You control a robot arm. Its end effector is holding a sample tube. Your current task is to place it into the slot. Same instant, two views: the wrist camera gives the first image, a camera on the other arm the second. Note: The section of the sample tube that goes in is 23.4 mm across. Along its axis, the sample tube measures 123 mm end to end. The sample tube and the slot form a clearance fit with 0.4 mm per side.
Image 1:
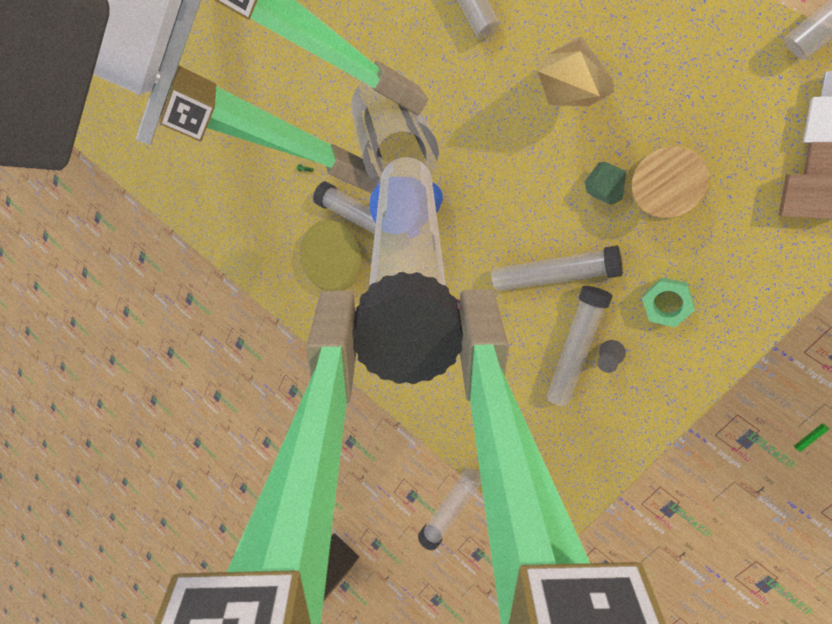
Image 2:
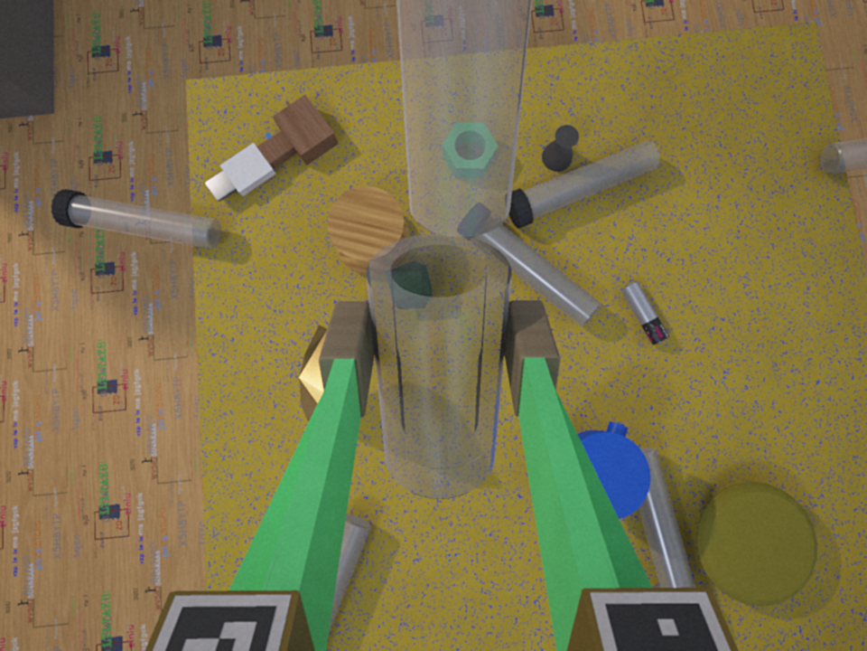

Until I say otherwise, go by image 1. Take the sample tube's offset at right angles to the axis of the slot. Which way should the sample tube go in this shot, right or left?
It should go right.

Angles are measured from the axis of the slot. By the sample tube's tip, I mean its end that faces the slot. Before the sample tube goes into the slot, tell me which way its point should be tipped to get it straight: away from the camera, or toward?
Toward

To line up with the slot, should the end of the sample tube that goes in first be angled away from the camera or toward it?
toward

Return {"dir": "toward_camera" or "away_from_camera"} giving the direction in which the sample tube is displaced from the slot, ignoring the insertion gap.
{"dir": "away_from_camera"}

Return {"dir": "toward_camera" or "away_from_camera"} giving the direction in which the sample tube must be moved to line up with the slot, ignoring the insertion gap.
{"dir": "toward_camera"}

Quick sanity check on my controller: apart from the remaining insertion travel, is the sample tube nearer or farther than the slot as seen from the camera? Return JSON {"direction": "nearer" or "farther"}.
{"direction": "farther"}

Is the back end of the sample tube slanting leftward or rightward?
It slants leftward.
